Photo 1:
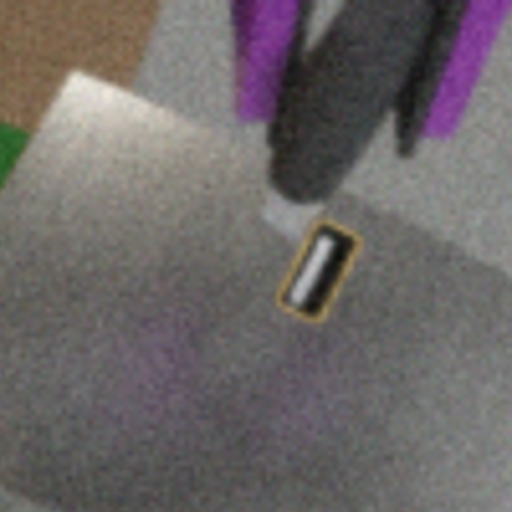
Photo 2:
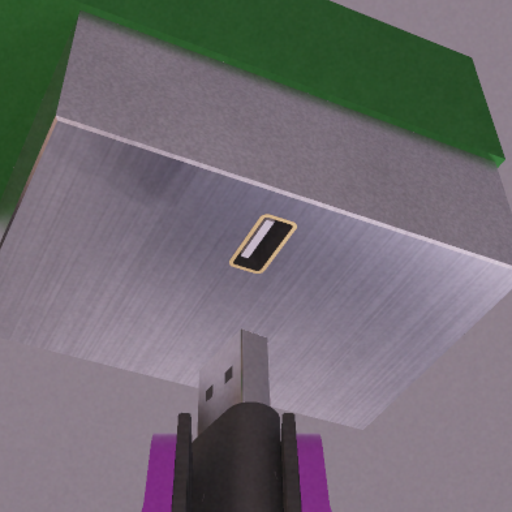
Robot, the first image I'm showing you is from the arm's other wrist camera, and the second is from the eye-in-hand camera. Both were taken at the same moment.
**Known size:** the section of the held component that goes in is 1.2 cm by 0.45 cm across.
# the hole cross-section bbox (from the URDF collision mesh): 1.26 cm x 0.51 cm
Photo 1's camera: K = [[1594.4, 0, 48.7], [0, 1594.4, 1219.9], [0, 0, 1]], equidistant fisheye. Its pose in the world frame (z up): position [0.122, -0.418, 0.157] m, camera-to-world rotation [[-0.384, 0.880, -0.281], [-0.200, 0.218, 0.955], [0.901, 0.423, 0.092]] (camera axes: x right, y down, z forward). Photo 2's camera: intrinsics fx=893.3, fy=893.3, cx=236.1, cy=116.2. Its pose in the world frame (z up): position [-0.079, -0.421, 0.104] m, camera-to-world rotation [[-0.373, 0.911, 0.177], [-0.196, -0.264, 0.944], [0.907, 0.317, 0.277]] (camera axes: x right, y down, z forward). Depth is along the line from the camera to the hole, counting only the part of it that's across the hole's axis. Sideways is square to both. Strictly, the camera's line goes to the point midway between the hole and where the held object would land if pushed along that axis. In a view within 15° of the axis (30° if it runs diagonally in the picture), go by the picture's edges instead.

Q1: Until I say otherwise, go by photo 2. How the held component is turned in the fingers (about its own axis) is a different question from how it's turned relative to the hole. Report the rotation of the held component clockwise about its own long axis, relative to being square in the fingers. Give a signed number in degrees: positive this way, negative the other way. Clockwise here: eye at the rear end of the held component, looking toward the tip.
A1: +31
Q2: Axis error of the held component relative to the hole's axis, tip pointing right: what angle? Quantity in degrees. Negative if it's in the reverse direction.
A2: 0
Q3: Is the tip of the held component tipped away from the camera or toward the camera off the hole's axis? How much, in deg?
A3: 0 degrees
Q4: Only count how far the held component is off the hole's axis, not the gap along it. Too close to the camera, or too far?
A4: Too close.
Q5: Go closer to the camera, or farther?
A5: Farther.
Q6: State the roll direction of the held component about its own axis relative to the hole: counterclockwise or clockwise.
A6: Clockwise
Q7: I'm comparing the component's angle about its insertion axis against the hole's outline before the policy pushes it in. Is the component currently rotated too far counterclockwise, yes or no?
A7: No.
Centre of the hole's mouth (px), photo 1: [319, 270]
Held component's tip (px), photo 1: [307, 191]
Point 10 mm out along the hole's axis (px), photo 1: [333, 240]
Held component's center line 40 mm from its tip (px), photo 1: [378, 13]
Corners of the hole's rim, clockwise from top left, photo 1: [321, 221], [359, 240], [317, 320], [278, 302]
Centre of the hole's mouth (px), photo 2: [262, 244]
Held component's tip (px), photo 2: [232, 353]
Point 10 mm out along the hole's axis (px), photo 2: [263, 294]
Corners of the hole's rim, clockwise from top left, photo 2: [265, 216], [294, 225], [259, 271], [231, 263]
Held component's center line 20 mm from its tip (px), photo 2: [233, 489]
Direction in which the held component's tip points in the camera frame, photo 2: [-0.01, -0.66, 0.75]
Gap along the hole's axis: 21 mm
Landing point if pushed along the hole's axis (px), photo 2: [233, 240]
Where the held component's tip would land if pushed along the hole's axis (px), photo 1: [280, 260]
